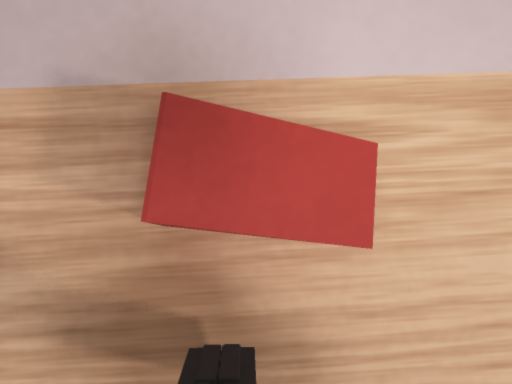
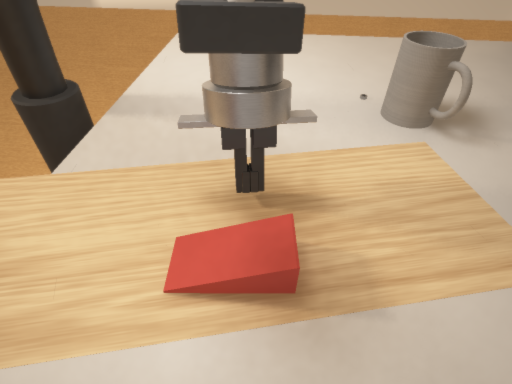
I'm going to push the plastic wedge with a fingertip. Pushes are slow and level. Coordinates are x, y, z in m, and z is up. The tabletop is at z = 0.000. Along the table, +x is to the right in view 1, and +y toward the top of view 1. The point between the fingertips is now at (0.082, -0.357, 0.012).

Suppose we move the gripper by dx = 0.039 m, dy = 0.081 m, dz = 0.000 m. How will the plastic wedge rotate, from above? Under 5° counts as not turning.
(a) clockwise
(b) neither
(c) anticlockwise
c

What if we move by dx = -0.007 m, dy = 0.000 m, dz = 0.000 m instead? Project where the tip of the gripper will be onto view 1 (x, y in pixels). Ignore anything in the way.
(205, 367)
